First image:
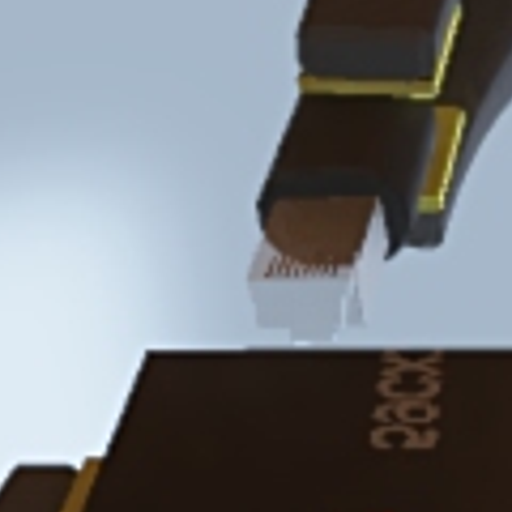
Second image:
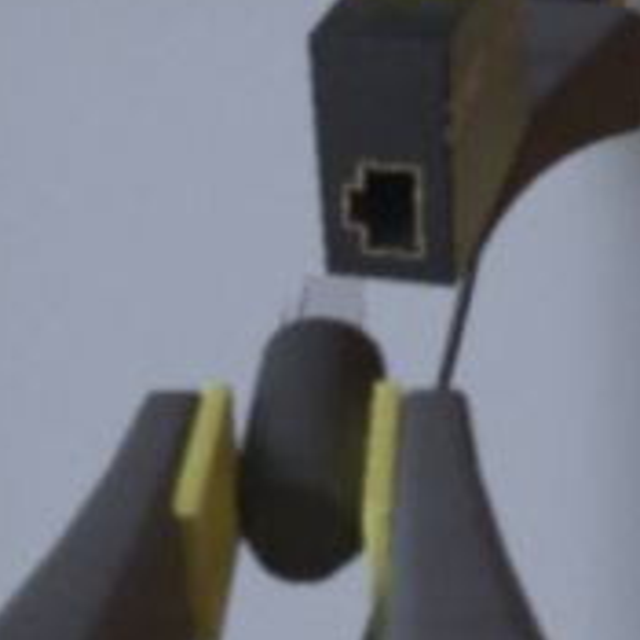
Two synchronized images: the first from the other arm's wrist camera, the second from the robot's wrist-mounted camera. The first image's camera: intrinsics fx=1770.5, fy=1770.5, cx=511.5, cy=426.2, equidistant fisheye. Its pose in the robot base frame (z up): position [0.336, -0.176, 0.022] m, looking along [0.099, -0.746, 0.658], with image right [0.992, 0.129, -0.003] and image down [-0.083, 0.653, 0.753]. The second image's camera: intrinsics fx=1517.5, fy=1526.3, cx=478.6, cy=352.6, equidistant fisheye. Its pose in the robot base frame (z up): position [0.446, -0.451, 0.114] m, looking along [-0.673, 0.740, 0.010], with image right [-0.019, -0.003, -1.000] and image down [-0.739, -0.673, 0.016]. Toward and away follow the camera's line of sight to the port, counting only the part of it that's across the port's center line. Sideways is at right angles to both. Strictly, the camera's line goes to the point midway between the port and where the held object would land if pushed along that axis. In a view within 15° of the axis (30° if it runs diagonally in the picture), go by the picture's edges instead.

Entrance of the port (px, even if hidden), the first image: [276, 426]
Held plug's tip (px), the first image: [305, 304]
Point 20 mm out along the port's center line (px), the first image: [299, 330]
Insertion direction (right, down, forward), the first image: [0.00, 0.48, -0.88]
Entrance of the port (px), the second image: [390, 210]
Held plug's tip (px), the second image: [333, 321]
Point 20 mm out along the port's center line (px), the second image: [345, 294]
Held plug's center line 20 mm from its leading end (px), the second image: [318, 412]
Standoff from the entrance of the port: 25.7 mm
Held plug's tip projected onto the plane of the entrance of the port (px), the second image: [392, 210]
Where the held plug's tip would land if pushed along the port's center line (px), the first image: [275, 423]
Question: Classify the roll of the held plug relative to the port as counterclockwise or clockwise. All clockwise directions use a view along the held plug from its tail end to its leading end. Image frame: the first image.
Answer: Clockwise
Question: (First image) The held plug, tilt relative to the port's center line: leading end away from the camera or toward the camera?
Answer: Away
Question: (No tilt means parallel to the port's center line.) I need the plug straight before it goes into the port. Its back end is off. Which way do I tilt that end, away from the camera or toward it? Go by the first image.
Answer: Away from the camera.
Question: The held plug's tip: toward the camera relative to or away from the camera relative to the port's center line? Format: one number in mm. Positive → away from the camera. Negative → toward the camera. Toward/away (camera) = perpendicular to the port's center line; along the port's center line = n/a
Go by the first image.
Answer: -0.3
